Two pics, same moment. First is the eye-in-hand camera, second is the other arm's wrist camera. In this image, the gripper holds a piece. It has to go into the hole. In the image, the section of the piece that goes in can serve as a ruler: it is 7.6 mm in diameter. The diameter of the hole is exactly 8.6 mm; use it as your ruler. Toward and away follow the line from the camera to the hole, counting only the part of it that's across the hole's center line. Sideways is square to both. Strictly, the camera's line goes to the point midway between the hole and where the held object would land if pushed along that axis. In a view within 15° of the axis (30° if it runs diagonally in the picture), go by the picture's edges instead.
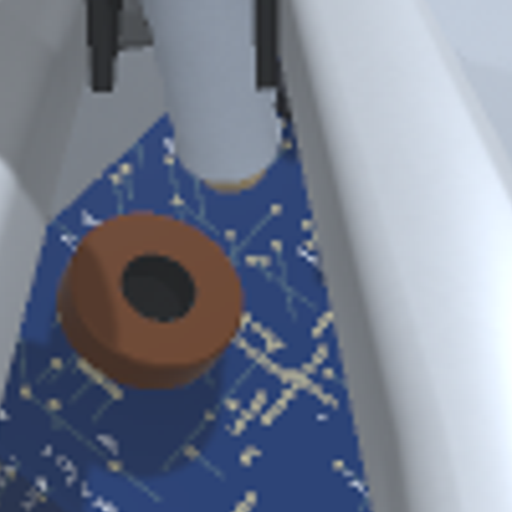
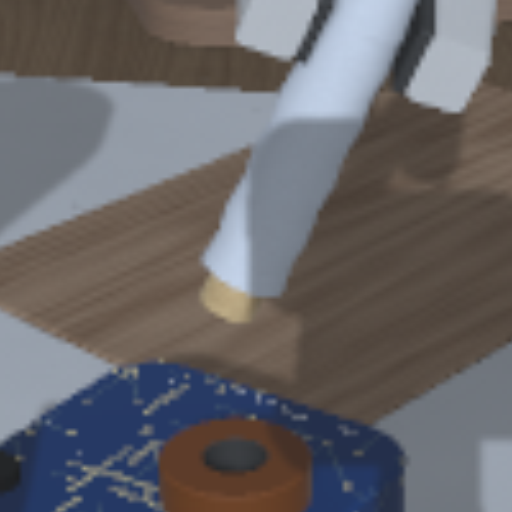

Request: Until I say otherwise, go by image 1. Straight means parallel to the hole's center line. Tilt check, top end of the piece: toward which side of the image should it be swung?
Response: Right

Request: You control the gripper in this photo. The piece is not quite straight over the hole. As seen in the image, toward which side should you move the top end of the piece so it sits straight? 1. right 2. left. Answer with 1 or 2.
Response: 1

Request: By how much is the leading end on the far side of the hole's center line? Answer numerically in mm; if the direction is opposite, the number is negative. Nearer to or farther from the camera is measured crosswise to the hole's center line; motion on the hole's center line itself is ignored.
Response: 2.5

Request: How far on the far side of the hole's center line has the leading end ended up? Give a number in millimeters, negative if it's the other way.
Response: 2.5

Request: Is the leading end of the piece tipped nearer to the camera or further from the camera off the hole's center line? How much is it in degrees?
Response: Further, 13 degrees

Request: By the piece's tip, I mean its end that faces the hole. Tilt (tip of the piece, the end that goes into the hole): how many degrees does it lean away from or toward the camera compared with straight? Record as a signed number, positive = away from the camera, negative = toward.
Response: 13°
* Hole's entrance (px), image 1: (158, 287)
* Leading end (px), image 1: (231, 163)
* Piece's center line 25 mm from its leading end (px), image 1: (206, 20)
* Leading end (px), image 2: (226, 307)
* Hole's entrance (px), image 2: (234, 455)
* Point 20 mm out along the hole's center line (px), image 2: (231, 322)
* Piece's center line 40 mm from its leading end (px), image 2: (360, 26)
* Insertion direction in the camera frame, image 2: [0.00, 0.91, 0.40]
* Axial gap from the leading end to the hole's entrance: 23.5 mm
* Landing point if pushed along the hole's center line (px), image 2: (230, 466)
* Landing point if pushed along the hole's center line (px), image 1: (163, 269)

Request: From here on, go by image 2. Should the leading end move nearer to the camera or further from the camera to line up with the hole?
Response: Further
